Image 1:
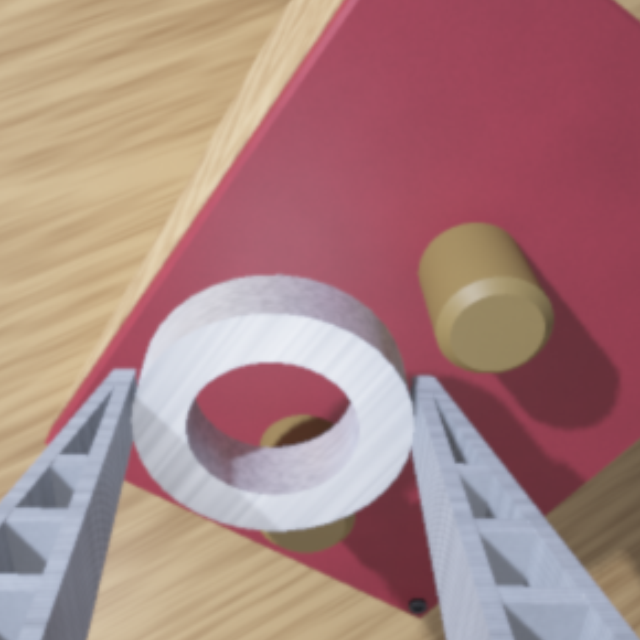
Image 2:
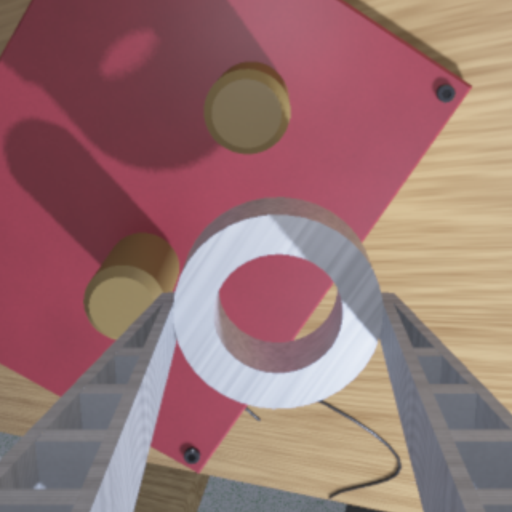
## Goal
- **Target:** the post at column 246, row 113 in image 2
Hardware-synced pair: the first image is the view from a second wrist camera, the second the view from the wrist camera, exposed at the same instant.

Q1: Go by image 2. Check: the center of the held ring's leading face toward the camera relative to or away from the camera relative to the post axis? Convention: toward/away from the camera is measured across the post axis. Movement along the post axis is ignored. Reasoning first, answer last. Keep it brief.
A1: Image 2: leading end at [277, 288], post at [246, 113]
Image 1: leading end at [273, 386], post at [305, 526]
Let g be the gap along the axis, d the offset away from image 2's camera, and s the offset to the right in image 2
s ≈ 10.1 mm
In image 2 it looks 35.1 mm out along the axis: 0.19 g + 0.96 d - 0.21 s = 35.1
In image 1 it looks -21.8 mm out along the axis: 0.75 g - 0.66 d - 0.1 s = -21.8
Solving: g = 5.5 mm, d = 37.7 mm
=> Away

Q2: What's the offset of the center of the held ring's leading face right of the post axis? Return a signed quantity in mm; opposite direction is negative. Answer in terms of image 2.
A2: 10.1

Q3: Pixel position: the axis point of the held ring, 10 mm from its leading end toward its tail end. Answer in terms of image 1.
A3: [272, 427]

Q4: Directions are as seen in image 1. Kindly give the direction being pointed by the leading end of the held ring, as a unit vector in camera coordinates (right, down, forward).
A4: [0.02, -0.50, 0.86]

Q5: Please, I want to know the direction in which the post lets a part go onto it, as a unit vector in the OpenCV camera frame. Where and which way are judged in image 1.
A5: [0.01, -0.51, 0.86]

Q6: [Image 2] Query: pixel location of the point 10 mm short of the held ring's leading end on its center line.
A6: [278, 312]

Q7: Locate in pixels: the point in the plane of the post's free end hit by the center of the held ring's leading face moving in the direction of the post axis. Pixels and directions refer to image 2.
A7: [277, 276]

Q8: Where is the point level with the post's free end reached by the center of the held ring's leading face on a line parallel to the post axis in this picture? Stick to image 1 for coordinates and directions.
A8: [274, 366]

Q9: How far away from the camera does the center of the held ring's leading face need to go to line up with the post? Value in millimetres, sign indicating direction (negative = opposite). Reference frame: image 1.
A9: 38.6
